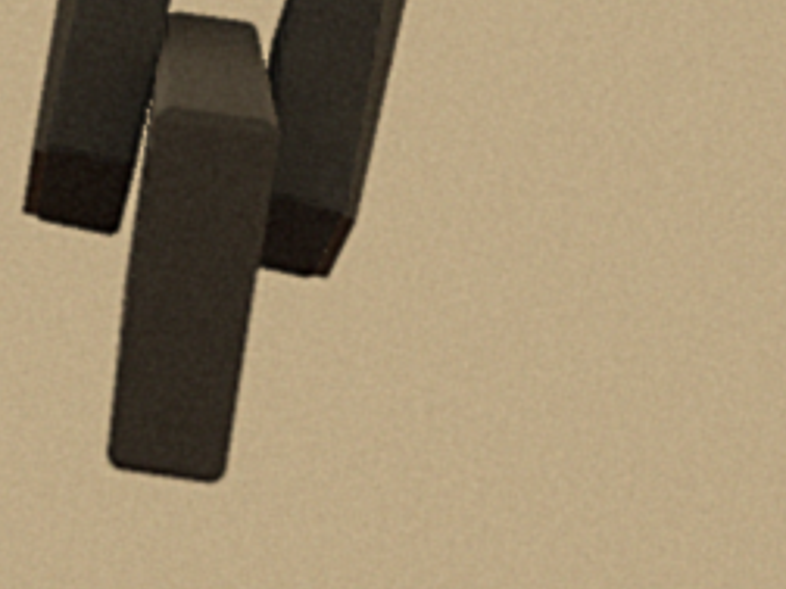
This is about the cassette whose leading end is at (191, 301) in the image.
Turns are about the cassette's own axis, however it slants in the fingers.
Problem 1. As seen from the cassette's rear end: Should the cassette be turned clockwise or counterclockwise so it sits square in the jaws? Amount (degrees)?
counterclockwise, 3.9°
